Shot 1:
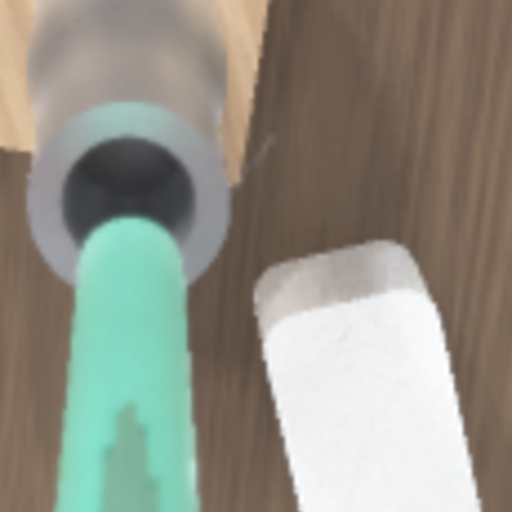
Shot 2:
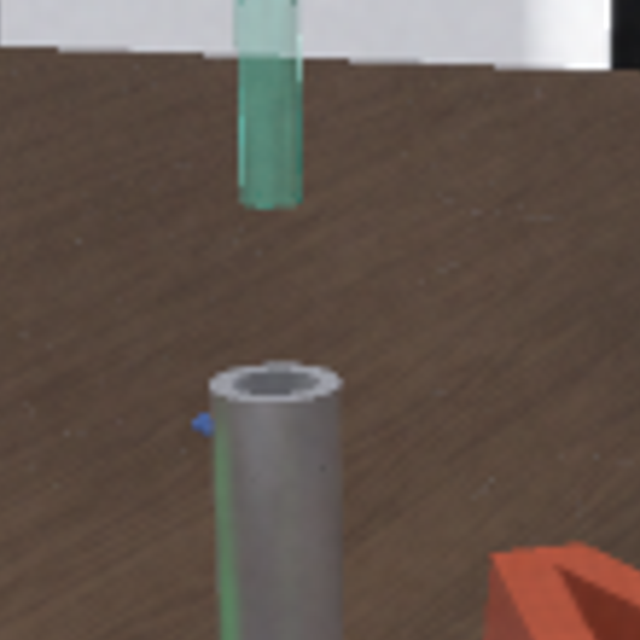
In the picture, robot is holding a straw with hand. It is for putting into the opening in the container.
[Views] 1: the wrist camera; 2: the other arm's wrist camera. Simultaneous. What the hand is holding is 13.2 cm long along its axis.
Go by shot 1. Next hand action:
It's lined up and straight, so guide it straight in.
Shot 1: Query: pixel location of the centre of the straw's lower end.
(131, 269)
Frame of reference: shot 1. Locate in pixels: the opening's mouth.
(128, 204)
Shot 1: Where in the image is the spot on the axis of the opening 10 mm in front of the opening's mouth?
(129, 231)
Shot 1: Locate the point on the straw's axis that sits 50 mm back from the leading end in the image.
(127, 473)
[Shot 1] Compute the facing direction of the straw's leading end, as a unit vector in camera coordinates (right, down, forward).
[-0.07, -0.34, 0.94]
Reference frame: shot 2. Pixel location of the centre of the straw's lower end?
(271, 201)
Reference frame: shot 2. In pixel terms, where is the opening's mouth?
(275, 382)
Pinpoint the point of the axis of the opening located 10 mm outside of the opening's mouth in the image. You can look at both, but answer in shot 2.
(273, 298)
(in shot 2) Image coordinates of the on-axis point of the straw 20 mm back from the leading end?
(268, 20)
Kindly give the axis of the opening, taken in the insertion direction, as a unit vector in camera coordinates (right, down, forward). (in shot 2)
[0.06, 0.94, 0.34]
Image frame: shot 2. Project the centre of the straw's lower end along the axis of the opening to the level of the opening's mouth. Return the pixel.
(275, 381)
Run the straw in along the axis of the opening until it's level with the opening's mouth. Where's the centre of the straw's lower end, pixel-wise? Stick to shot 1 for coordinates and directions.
(130, 209)
